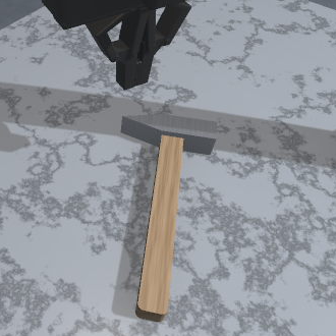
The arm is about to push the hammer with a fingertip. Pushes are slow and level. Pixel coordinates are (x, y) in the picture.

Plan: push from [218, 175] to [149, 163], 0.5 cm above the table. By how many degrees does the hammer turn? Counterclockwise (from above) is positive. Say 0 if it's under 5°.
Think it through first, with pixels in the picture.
In the picture, it goes mostly left.
The center of mass is at [174, 140]. Projected to the push's height, it's at [173, 145].
The push's line passes below the center of mass.
Pushing left, below the center of mass, turns it clockwise.
Answer: -41
